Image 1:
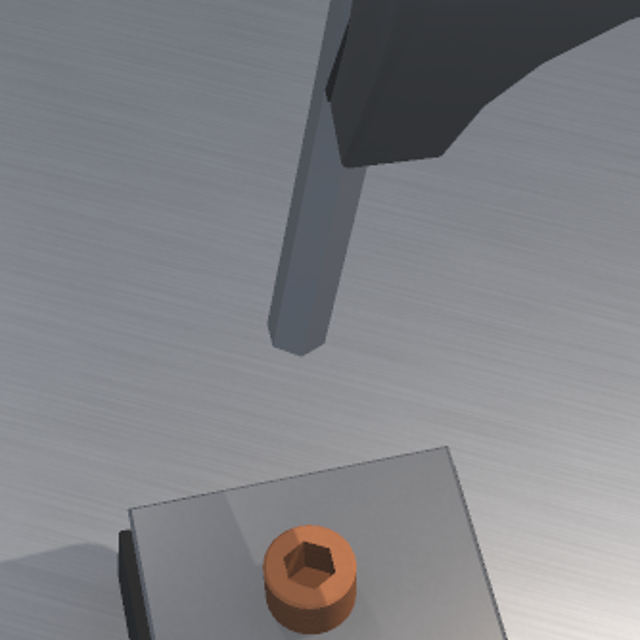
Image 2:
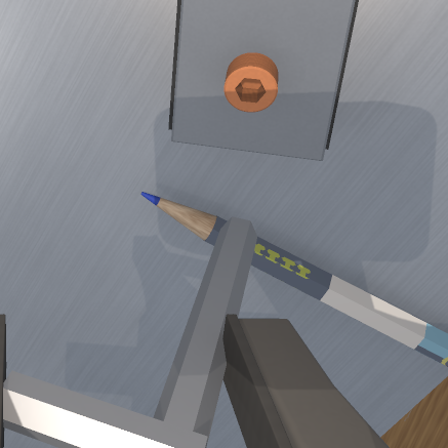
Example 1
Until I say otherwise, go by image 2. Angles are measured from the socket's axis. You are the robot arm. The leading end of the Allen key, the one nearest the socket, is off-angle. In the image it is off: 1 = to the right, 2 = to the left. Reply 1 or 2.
1

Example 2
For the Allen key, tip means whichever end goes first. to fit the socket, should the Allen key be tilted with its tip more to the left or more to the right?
left

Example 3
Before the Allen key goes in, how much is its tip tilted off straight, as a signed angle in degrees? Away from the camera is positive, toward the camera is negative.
+11°

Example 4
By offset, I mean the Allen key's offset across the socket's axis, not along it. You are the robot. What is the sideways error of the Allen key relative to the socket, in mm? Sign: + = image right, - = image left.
+0.7 mm

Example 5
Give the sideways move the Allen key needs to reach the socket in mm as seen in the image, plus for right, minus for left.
-0.7 mm
